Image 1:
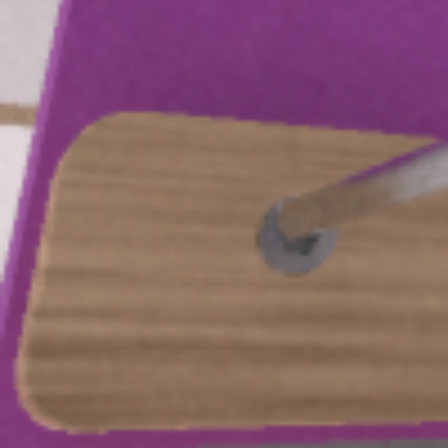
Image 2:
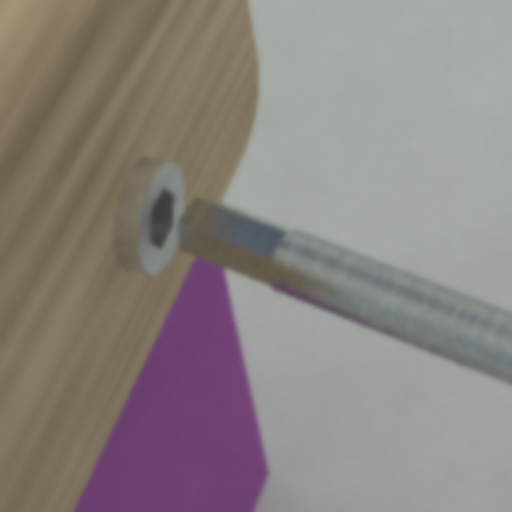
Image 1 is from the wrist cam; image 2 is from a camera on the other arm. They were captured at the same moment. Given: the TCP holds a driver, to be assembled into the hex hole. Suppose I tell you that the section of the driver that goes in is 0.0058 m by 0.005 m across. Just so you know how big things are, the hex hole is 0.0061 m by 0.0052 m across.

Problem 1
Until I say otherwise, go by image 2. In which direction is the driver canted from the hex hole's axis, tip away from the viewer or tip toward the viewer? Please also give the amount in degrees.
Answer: Away, 6 deg

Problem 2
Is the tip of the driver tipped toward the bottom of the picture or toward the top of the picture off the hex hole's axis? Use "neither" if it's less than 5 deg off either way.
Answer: Up

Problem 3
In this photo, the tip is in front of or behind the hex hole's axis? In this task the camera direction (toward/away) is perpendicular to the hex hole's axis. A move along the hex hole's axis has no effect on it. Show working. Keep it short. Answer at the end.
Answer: Image 2: tip at (190, 222), hex hole at (162, 218)
Image 1: tip at (295, 220), hex hole at (299, 233)
Let g be the gap along the axis, d the offset away from image 2's camera, and s the offset downward in image 2
s ≈ -0.1 mm
In image 2 it looks 2.6 mm out along the axis: 0.93 g + 0.37 d = 2.6
In image 1 it looks -1.9 mm across the axis (down is positive): -0.98 d - 0.17 s = -1.9
Solving: g = 2.0 mm, d = 2.0 mm
So: Behind
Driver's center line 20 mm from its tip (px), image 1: (370, 192)
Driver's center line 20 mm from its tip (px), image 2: (385, 299)
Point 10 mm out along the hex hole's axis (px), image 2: (267, 236)
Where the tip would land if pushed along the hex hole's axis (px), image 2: (170, 218)
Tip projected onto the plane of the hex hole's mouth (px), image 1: (291, 222)
